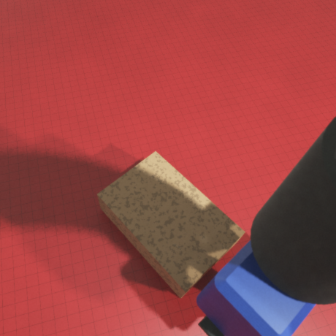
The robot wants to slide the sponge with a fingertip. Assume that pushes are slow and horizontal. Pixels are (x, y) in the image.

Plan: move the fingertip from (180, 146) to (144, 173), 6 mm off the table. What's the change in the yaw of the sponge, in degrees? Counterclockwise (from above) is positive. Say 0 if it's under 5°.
27
